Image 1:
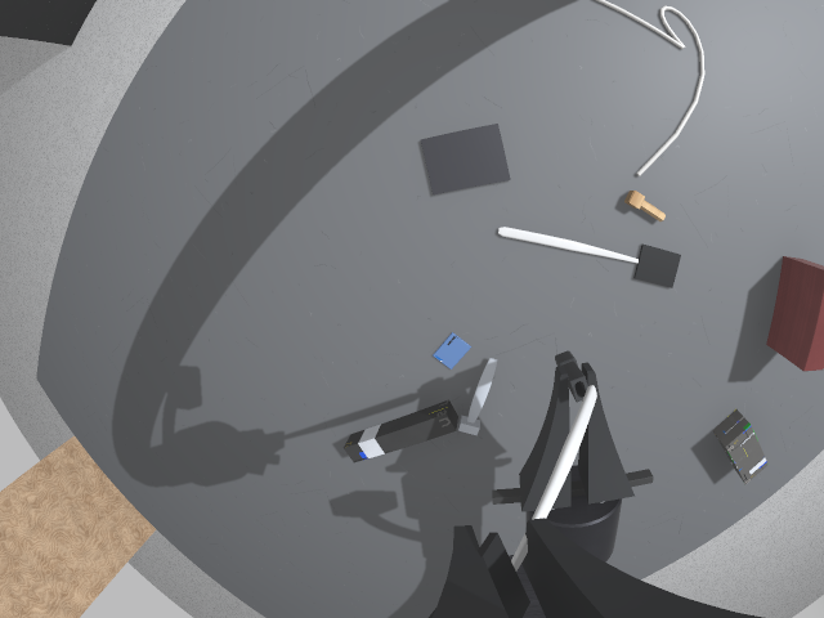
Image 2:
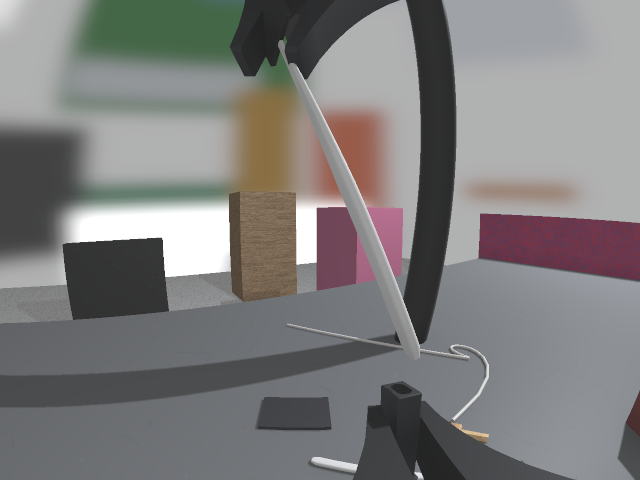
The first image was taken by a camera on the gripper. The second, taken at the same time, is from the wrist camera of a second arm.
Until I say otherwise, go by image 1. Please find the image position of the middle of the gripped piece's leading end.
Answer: (593, 389)
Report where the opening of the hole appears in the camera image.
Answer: (580, 389)
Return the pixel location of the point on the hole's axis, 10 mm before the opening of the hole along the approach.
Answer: (583, 395)
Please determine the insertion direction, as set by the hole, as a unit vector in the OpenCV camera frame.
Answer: [0.24, -0.10, 0.97]
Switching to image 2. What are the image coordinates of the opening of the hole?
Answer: (400, 388)
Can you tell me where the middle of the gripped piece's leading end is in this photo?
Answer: (414, 357)
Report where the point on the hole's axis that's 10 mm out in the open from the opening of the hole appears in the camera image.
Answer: (401, 361)
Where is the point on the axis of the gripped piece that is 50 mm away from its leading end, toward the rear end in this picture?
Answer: (361, 219)
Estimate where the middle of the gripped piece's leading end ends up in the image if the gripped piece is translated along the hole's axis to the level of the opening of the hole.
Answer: (413, 384)
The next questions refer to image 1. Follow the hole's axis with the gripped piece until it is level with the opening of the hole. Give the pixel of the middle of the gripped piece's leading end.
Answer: (589, 383)
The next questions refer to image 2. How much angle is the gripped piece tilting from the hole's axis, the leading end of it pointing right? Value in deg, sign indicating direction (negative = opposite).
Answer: +18
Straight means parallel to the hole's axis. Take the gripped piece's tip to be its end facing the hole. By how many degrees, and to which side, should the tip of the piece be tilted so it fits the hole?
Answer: 18° to the left
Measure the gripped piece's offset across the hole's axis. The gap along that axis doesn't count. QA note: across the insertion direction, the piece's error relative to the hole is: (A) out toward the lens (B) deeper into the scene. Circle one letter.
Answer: B
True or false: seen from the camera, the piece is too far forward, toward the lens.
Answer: False
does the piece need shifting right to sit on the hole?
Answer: no
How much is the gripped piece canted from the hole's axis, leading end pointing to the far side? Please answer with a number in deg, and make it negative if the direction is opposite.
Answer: +12
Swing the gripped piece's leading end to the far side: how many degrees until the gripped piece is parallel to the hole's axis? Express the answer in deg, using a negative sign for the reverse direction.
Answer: -12
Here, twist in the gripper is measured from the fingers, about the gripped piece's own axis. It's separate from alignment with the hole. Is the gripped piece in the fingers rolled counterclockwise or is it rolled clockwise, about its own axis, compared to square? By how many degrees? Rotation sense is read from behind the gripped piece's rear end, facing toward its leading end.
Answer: counterclockwise, 30°
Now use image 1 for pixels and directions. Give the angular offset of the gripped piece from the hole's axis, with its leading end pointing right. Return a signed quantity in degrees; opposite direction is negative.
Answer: +20
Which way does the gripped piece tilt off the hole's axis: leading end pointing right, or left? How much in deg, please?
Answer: right, 20°
